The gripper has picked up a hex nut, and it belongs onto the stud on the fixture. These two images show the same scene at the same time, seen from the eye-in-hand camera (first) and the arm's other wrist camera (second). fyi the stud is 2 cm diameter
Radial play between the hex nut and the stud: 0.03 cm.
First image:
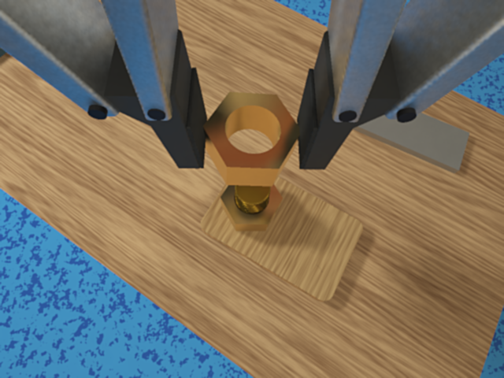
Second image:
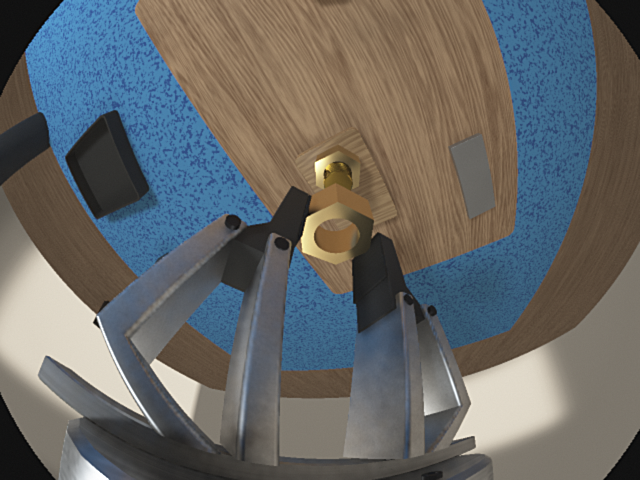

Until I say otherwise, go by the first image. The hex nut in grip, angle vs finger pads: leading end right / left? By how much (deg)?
left, 5°
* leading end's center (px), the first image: x=249, y=150
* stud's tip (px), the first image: x=252, y=187
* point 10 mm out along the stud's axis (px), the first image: x=253, y=179
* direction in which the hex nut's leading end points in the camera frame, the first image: [-0.09, 0.36, 0.93]
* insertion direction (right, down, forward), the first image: [-0.04, 0.36, 0.93]
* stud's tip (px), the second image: x=338, y=184
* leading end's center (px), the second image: x=335, y=215
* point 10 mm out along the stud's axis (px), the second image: x=338, y=191
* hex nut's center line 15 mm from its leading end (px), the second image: x=336, y=234
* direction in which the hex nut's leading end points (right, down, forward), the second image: [-0.03, -0.68, 0.74]
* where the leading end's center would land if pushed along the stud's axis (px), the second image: x=334, y=181
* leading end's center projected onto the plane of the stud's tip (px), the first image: x=247, y=185

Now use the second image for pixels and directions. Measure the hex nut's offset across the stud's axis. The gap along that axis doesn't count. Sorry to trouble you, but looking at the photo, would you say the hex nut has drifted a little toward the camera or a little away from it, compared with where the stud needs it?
toward

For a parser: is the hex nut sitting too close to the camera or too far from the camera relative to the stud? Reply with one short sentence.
It is too close to the camera.
